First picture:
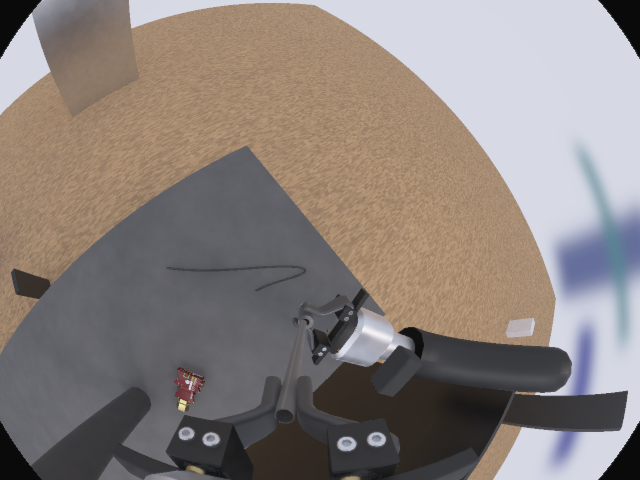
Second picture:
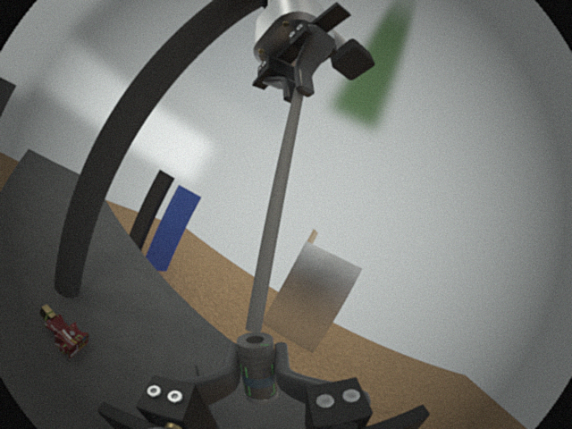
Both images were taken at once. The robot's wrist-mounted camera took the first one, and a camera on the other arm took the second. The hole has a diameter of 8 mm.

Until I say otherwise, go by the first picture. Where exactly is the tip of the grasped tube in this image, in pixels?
(303, 323)
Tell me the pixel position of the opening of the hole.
(305, 322)
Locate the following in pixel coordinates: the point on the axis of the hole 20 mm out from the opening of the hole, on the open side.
(305, 331)
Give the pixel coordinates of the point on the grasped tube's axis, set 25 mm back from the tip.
(302, 328)
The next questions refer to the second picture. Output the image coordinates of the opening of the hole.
(254, 339)
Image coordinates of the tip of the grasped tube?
(253, 330)
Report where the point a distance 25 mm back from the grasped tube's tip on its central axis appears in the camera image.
(262, 277)
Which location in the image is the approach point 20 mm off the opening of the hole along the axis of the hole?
(251, 298)
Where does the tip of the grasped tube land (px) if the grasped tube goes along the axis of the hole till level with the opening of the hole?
(253, 337)
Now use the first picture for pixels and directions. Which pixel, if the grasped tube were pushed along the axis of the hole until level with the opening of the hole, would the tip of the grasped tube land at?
(303, 321)
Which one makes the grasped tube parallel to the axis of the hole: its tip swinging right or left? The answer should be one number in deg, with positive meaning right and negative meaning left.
-2
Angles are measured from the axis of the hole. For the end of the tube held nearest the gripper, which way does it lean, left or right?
left
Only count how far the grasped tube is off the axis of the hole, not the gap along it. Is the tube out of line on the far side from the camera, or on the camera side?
On the camera side, 0.8 mm.
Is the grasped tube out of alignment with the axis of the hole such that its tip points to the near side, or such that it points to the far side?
Far side
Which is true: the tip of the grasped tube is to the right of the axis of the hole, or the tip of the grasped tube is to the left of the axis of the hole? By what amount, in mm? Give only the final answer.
2.7 mm left
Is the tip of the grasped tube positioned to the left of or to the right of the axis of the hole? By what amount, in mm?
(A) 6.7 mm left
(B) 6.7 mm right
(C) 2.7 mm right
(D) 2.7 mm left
D
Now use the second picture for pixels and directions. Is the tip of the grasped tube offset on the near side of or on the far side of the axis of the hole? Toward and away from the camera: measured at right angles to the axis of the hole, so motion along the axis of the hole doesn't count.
Far side
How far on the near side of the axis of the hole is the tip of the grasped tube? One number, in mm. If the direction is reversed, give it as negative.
-2.8
